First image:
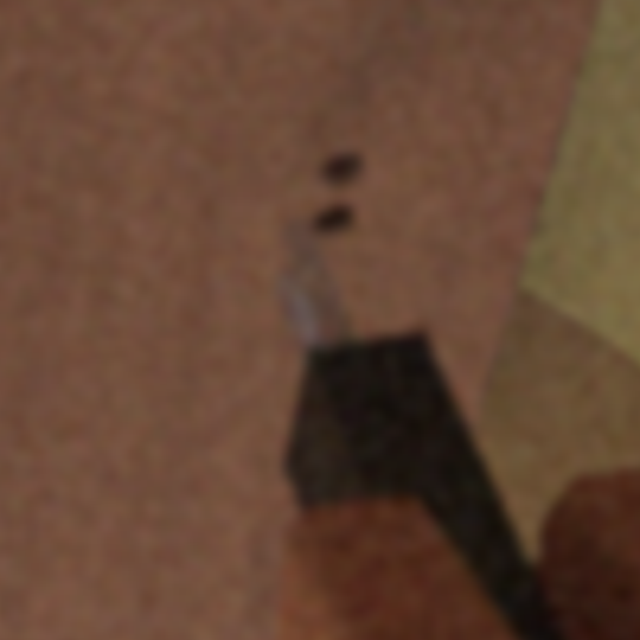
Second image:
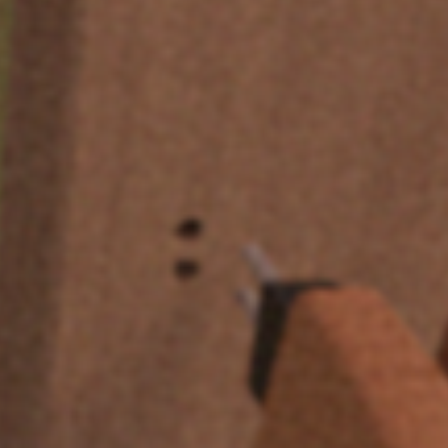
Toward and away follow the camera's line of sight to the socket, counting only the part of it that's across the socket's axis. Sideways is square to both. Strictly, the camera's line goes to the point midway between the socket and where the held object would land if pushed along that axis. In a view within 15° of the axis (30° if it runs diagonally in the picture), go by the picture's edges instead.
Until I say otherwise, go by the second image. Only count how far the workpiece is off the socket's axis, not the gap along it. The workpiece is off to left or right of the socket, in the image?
Right
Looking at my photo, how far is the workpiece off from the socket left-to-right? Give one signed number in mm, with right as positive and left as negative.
+1.8 mm
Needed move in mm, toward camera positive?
1.5 mm
